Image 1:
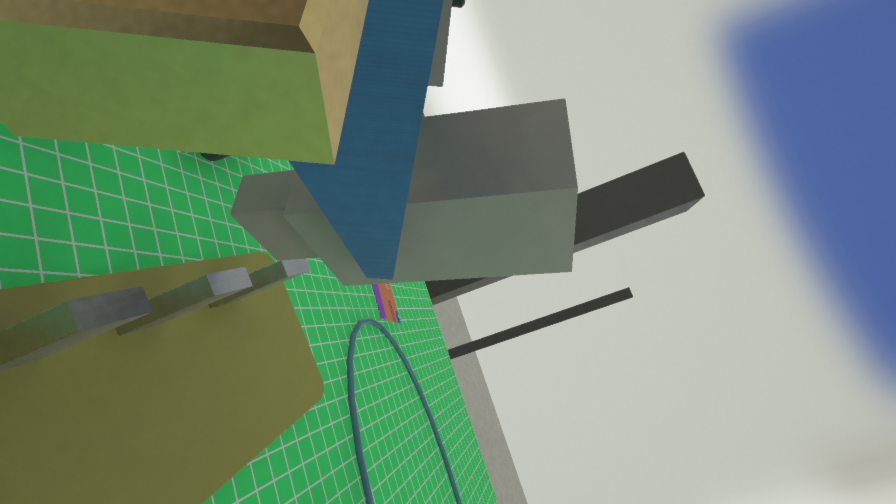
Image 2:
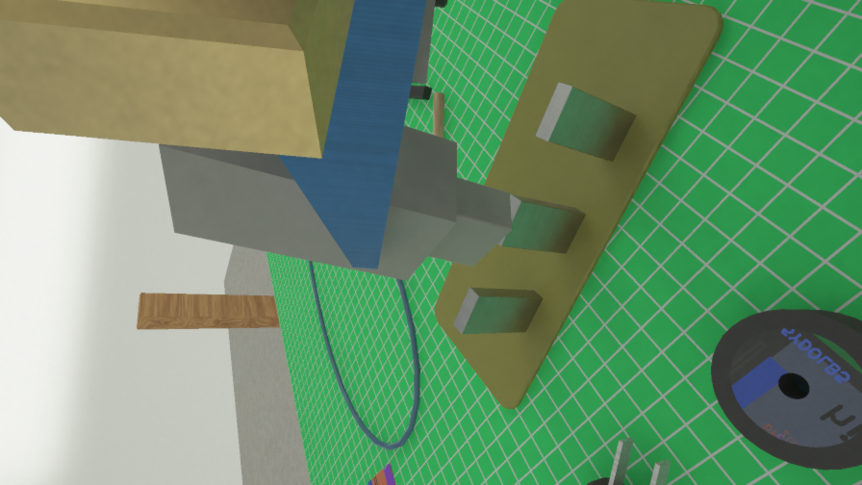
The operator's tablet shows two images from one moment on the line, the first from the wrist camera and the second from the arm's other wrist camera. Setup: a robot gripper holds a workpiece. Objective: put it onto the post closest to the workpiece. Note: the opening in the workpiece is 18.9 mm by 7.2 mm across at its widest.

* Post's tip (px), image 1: (230, 280)
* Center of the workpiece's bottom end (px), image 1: (260, 220)
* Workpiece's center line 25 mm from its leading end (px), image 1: (339, 212)
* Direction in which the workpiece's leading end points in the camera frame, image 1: [-0.98, 0.07, 0.19]
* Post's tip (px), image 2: (505, 220)
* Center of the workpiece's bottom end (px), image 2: (490, 231)
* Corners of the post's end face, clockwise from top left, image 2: (510, 193), (521, 201), (501, 246), (490, 238)
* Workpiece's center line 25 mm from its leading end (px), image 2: (417, 212)
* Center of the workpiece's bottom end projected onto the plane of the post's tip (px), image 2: (527, 236)
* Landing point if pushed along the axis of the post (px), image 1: (214, 241)
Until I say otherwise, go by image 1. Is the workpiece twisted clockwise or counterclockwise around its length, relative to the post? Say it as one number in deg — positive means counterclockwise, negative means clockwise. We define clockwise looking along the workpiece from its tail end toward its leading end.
-35
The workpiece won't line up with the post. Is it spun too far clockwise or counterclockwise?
It's spun 35° too far clockwise.
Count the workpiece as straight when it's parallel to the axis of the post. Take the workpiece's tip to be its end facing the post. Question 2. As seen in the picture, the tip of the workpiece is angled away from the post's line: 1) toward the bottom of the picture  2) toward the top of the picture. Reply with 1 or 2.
2
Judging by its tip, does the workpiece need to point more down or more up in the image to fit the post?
down
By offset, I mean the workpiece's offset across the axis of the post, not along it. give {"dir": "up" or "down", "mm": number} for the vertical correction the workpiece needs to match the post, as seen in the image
{"dir": "down", "mm": 12.8}
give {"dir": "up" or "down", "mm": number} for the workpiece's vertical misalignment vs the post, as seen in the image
{"dir": "up", "mm": 12.8}
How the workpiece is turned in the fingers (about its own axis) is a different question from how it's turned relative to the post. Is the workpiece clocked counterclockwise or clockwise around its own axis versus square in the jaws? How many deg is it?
0°
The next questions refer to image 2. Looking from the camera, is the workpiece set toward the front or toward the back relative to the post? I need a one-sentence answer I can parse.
It is set toward the front.
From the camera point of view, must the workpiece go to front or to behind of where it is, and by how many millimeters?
To behind, 12.2 mm
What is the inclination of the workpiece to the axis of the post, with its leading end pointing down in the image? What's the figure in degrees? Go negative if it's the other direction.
+6
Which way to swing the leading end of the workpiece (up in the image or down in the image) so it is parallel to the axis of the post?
Up
